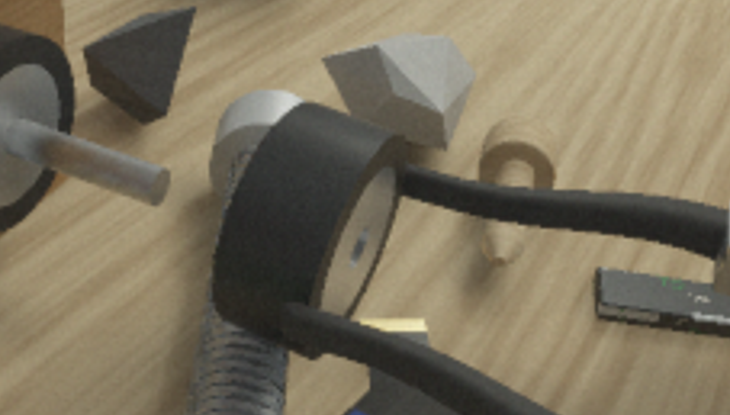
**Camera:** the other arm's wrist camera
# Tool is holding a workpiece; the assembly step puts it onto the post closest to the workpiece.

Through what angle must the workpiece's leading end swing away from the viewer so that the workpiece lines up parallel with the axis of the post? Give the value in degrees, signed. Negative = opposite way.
-0.3

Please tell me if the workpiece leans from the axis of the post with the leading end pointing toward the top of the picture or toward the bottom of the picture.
up

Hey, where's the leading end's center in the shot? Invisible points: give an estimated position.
(269, 211)

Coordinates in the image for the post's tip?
(160, 187)

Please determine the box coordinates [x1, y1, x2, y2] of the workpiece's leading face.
[208, 99, 322, 320]

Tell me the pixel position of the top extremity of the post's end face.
(167, 168)

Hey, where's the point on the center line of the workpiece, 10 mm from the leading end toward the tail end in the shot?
(316, 230)

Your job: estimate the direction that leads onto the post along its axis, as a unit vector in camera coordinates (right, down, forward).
[-0.91, -0.28, 0.30]

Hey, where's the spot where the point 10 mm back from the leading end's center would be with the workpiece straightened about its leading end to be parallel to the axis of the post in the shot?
(317, 227)

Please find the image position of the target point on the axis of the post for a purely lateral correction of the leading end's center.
(268, 224)

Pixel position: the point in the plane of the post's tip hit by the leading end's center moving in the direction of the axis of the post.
(161, 174)

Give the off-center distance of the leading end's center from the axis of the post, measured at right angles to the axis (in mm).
3
